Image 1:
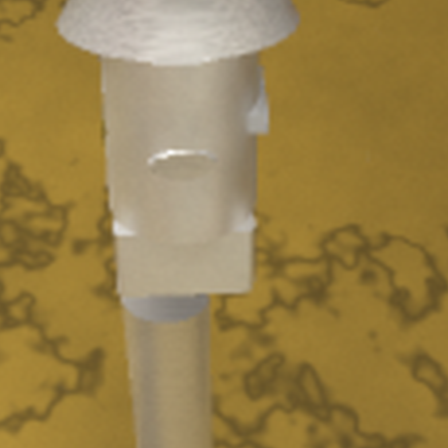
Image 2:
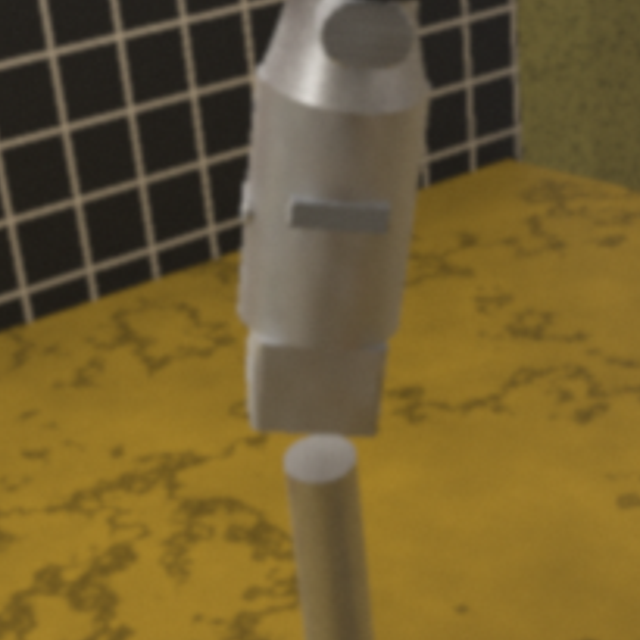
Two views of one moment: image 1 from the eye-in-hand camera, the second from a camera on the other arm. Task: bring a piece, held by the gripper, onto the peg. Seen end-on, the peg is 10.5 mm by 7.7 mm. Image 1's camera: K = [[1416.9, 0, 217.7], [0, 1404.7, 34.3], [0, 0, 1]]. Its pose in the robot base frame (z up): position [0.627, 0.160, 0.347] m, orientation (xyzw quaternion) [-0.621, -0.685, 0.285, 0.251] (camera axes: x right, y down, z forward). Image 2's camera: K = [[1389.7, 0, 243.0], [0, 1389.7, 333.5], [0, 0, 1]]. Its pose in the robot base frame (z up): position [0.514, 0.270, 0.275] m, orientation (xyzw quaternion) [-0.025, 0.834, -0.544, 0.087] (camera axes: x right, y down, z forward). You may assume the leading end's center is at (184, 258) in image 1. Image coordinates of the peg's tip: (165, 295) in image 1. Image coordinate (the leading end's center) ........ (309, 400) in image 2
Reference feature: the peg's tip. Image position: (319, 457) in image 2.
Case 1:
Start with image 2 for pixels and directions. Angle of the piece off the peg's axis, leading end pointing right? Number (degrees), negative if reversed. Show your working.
Leading end at (309, 400)
30 mm back along its center line: (340, 110)
If it were straight, that would be at (276, 110)
The difference has a component of 63.0 px right
At about 10.86 px/mm, that's 63.0 / 10.86 = 5.8 mm
Its top leans asin(5.8 / 30) = 11° that way, so its leading end points left
Answer: -11

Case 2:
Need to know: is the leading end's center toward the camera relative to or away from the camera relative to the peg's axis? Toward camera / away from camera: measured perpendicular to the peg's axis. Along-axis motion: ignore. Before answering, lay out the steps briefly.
Image 2: leading end at (309, 400), peg at (319, 457)
Image 1: leading end at (184, 258), peg at (165, 295)
Let g be the gap along the axis, d the offset away from image 2's camera, and s the offset to the right in image 2
s ≈ -0.5 mm
In image 2 it looks 5.9 mm out along the axis: 0.88 g + 0.48 d = 5.9
In image 1 it looks 2.5 mm across the axis (right is positive): -1.0 d + 0.04 s = 2.5
Solving: g = 8.1 mm, d = -2.5 mm
Answer: toward

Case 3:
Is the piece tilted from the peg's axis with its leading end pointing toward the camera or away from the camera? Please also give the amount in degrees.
1° away
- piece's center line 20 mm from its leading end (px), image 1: (181, 121)
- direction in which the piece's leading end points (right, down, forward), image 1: [0.00, 0.83, 0.56]
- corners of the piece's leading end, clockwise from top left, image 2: (246, 364), (362, 371), (378, 439), (249, 432)
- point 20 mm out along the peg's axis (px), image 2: (300, 280)
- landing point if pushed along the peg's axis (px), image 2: (316, 469)
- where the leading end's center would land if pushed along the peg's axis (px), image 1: (186, 297)

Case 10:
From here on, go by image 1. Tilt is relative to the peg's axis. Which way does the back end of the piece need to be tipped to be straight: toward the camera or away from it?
The back end needs to be tipped toward the camera.

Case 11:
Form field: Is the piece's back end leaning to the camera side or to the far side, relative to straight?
The back end leans 11° to the far side.
